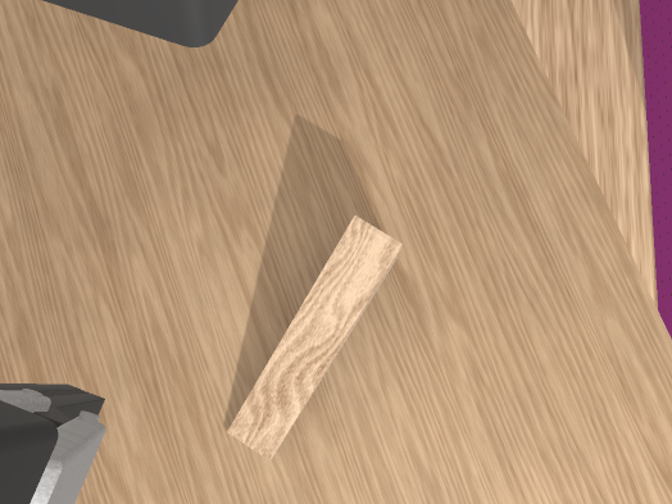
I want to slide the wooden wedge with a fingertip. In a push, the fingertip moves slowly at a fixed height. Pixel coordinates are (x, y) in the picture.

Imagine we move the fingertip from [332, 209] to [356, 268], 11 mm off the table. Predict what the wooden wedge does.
It slides, and turns clockwise by about 20° (seen from above).
